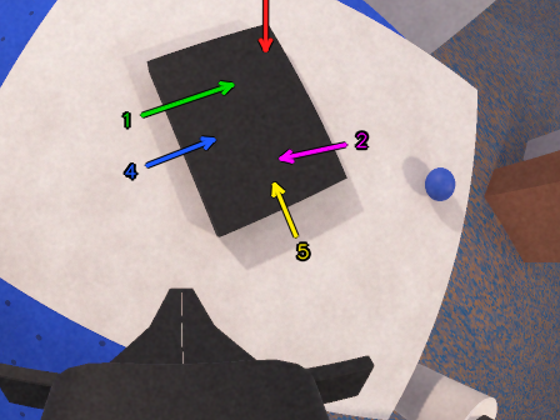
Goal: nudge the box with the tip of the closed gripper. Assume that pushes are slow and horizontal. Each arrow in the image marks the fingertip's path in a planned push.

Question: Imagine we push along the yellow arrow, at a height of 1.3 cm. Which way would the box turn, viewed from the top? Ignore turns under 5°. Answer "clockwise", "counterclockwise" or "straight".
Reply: straight
